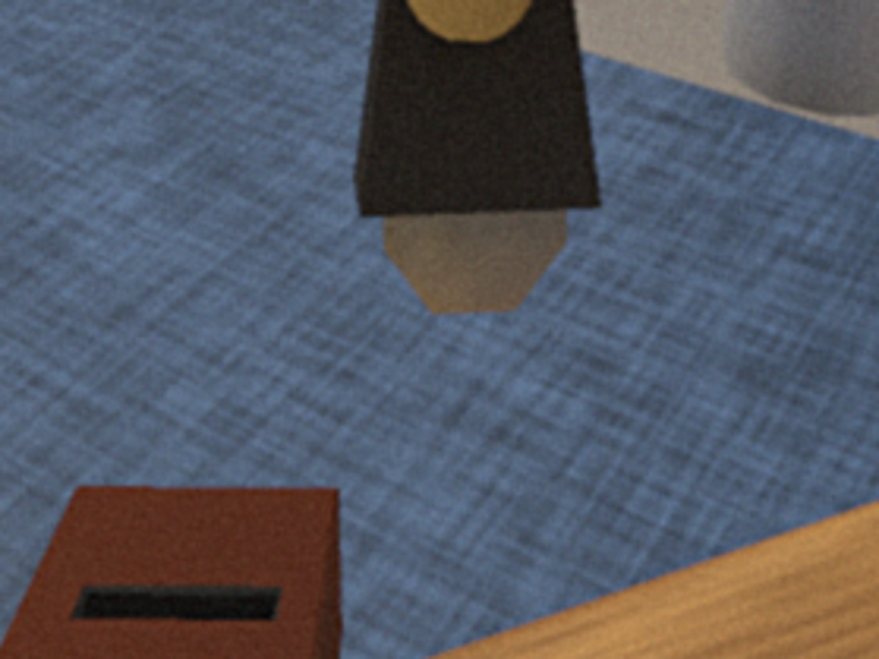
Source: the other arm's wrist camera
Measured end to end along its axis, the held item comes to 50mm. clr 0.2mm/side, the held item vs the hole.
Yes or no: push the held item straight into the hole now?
No. Roll the held item 7° clockwise, as seen from its rear end. Move the held item 30.9 mm left and 13.7 mm closer to the camera. Then slide it straight in.
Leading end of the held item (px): x=472, y=309
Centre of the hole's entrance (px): x=178, y=602
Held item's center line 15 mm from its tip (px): x=473, y=173
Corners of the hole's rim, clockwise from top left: x=87, y=588, x=277, y=589, x=271, y=617, x=76, y=616
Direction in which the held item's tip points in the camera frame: [0.01, 0.96, 0.26]
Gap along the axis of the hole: 24.2 mm
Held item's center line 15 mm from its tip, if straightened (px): x=473, y=173
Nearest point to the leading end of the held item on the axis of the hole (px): x=164, y=379
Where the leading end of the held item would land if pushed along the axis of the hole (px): x=472, y=512
